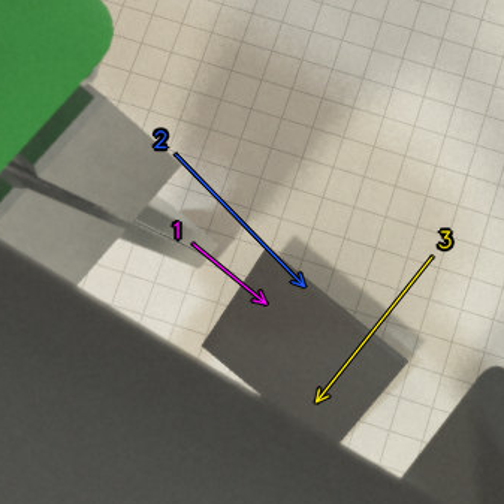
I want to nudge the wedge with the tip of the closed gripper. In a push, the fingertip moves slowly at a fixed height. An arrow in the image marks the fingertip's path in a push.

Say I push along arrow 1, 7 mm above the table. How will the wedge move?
It slides along with almost no turn.
